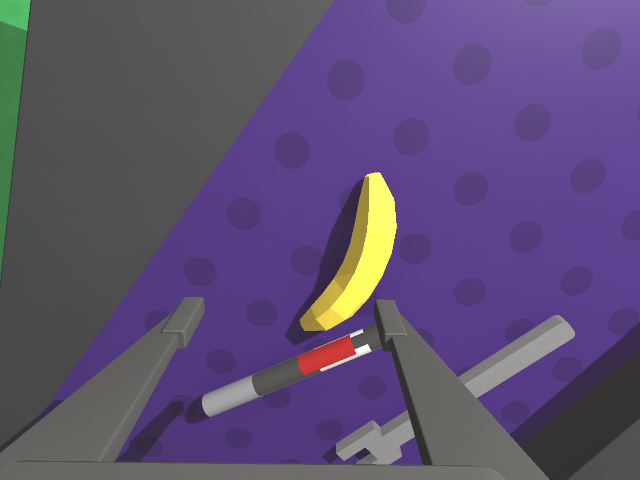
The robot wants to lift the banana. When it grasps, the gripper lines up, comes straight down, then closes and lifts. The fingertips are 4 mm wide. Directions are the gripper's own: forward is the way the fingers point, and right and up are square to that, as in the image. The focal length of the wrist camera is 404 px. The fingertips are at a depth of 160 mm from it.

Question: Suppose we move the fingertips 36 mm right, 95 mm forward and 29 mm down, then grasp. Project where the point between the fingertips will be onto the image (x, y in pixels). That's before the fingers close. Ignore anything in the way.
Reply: (355, 274)

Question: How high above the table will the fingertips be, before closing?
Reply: 4 mm

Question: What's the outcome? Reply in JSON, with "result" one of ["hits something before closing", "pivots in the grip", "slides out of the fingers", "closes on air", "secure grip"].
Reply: {"result": "secure grip"}

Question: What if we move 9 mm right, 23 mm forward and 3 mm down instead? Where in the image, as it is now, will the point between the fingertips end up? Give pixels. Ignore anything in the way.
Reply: (312, 287)

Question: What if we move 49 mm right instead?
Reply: (412, 307)

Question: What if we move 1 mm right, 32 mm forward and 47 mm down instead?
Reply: (296, 356)

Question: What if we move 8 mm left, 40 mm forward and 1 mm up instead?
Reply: (279, 264)
